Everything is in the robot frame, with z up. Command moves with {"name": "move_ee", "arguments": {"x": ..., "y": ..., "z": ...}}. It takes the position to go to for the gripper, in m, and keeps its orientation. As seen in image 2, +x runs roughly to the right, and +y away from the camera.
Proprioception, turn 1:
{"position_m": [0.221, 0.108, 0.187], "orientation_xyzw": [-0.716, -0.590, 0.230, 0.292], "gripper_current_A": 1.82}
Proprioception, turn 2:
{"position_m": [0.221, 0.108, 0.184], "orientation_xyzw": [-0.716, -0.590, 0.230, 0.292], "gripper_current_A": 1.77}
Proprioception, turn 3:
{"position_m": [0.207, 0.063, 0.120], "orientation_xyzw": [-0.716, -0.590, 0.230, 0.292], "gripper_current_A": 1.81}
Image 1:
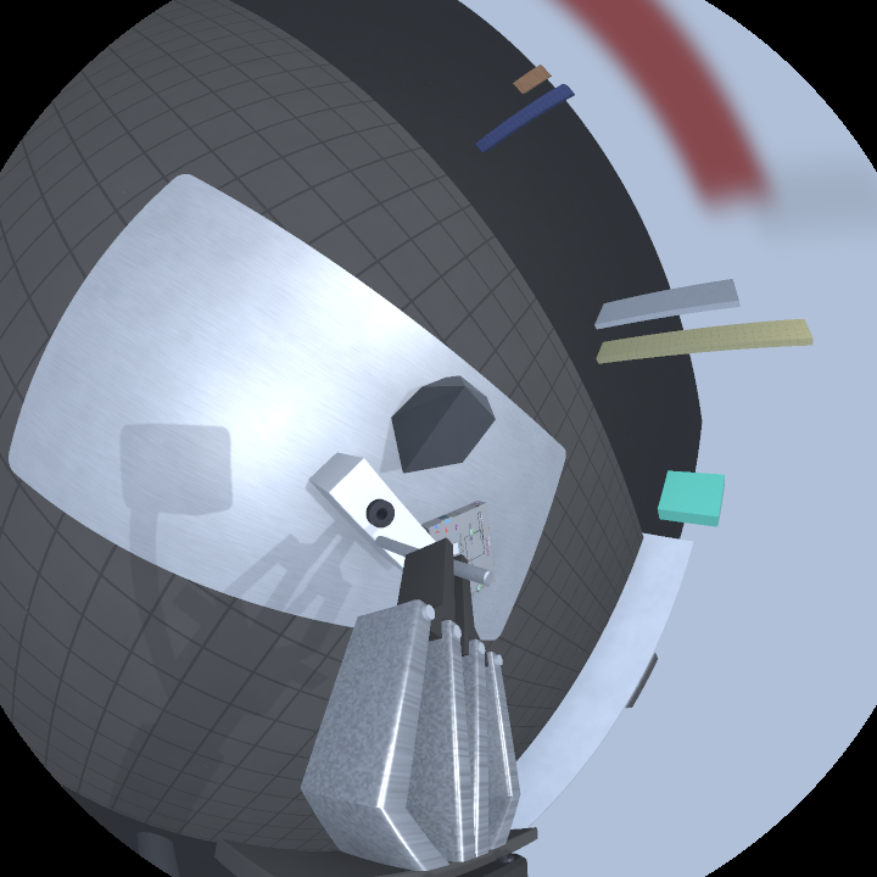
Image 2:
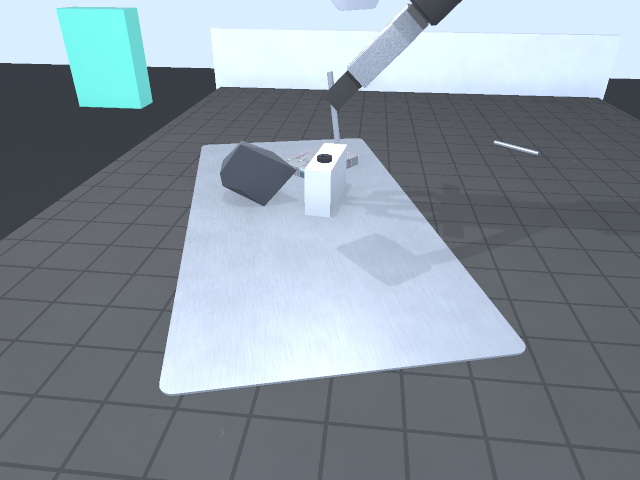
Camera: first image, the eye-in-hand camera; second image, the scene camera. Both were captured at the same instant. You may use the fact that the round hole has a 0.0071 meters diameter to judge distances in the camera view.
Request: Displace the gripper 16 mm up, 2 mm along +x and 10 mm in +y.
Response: {"name": "move_ee", "arguments": {"x": 0.209, "y": 0.073, "z": 0.136}}
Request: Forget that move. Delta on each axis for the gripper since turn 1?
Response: [-0.014, -0.045, -0.067]
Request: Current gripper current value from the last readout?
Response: 1.81 A
